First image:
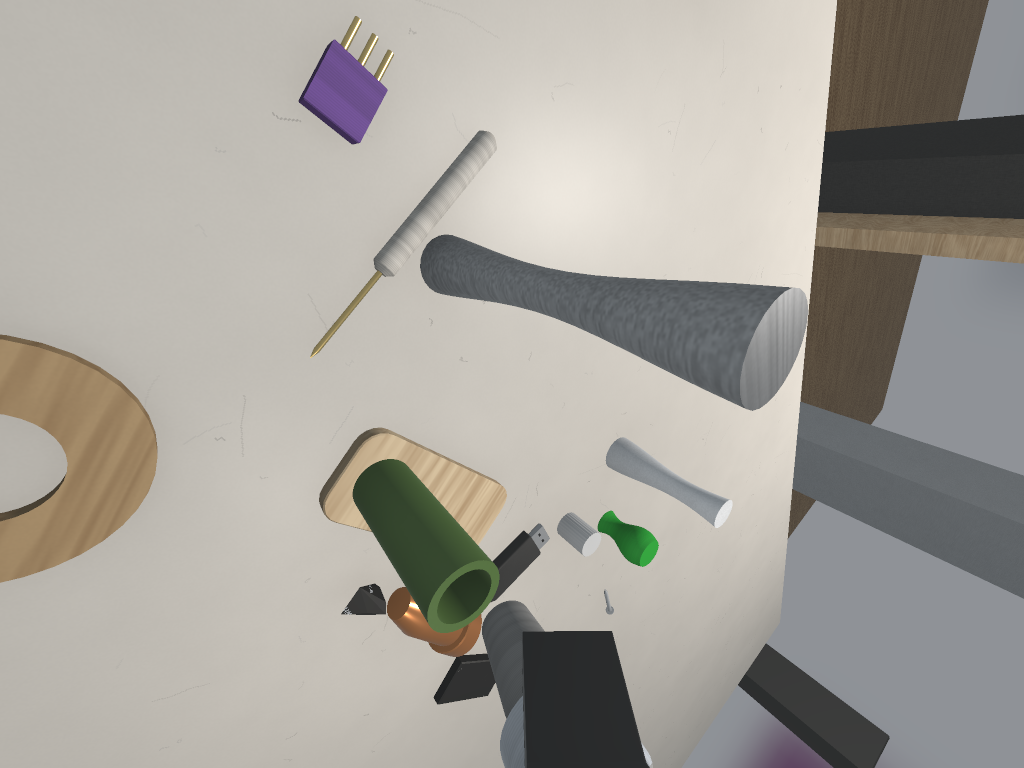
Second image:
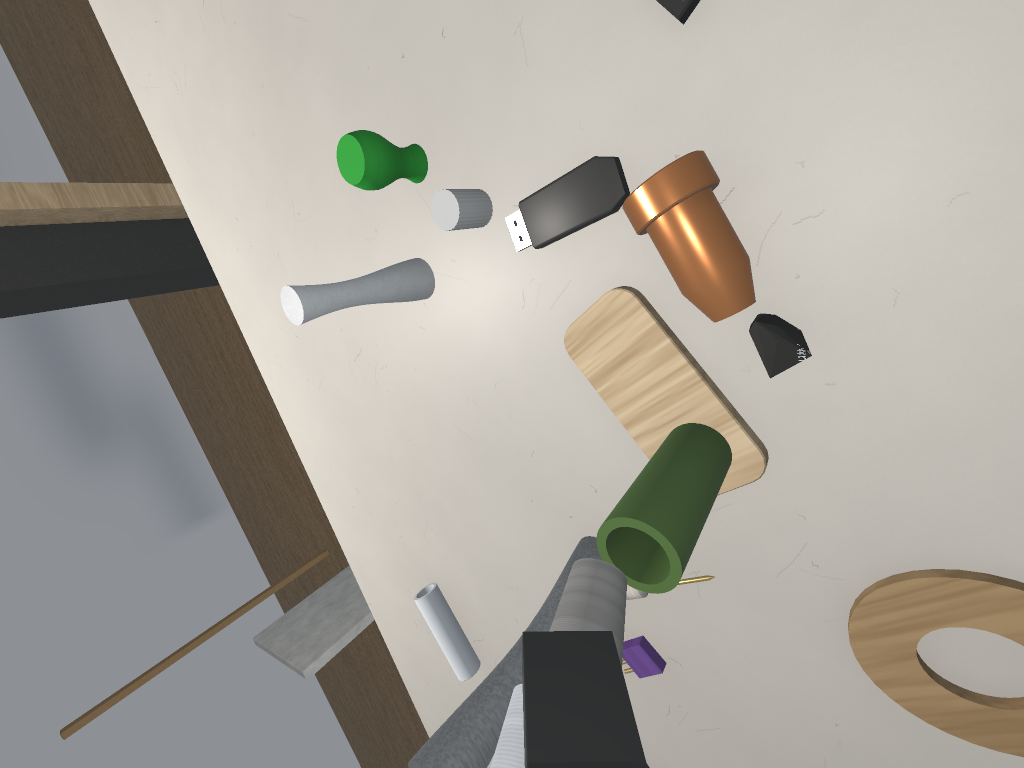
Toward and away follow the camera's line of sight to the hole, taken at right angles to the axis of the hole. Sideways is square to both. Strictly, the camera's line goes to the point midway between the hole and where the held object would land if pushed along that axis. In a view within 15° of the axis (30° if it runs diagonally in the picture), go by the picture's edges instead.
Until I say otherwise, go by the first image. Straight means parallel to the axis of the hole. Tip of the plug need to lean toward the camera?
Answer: Yes
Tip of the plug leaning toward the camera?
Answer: No
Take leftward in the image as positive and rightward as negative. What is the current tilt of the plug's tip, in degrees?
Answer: -8.8°
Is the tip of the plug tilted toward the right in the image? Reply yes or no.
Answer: yes
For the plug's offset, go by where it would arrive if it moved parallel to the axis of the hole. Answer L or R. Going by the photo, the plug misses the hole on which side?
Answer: R
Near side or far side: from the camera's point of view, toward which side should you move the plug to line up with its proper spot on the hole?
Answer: Near side
